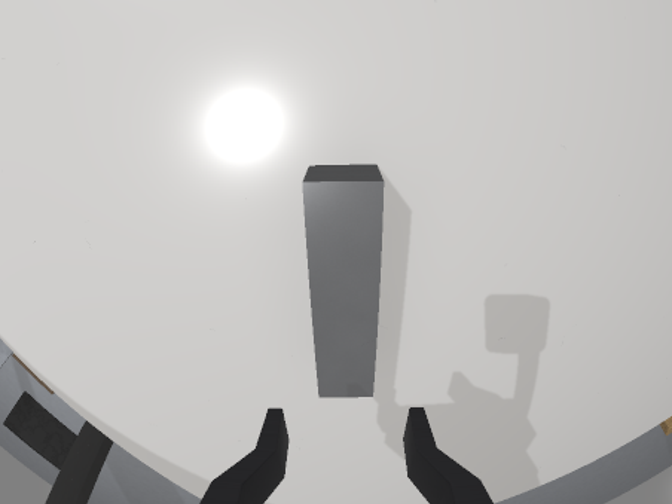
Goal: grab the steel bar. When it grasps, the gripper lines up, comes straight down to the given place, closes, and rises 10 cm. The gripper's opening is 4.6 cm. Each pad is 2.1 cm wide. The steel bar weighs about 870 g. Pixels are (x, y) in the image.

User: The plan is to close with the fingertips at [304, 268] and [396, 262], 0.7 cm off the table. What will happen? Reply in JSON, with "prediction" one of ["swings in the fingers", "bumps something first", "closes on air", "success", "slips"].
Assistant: {"prediction": "success"}
